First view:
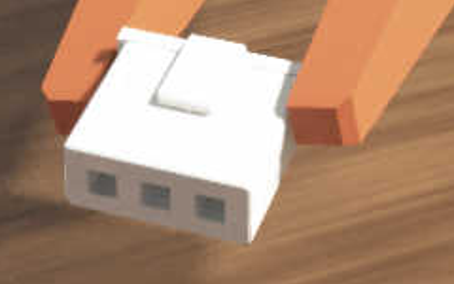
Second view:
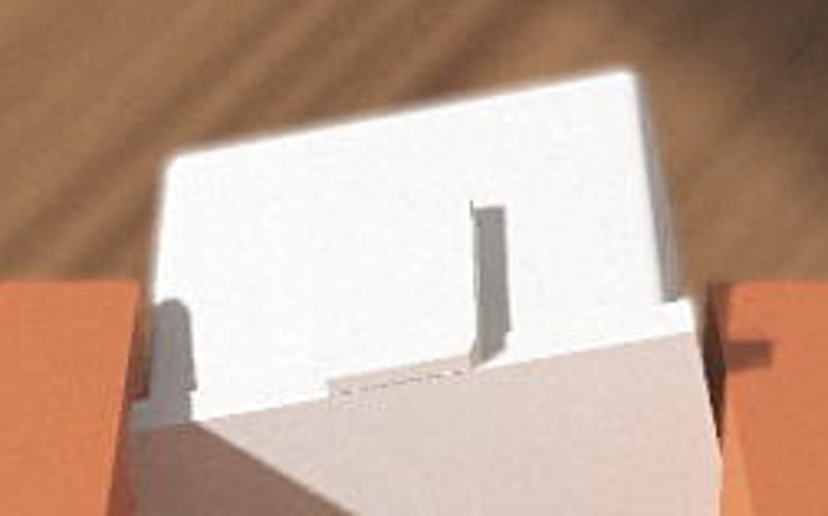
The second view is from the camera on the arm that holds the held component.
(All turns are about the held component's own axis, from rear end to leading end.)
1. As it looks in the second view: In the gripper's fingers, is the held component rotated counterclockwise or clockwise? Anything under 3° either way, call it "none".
counterclockwise
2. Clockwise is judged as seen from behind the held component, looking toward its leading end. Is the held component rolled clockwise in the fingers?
no
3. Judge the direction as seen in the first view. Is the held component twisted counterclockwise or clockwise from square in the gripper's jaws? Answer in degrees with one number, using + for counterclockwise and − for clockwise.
-13
